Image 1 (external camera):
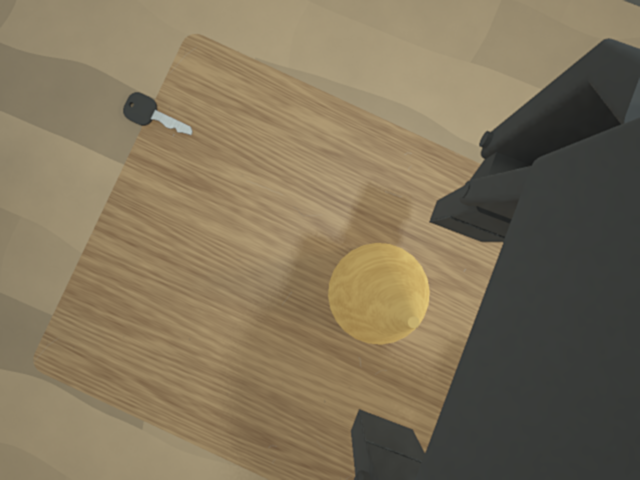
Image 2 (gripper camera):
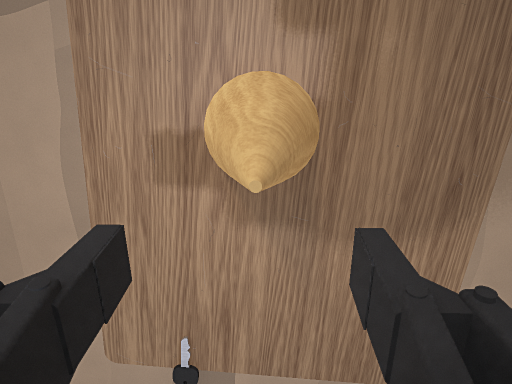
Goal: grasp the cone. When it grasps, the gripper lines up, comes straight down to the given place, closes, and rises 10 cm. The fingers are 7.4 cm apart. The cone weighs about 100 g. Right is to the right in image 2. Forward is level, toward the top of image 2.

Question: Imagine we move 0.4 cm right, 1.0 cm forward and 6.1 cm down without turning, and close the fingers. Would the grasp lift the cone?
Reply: Yes.
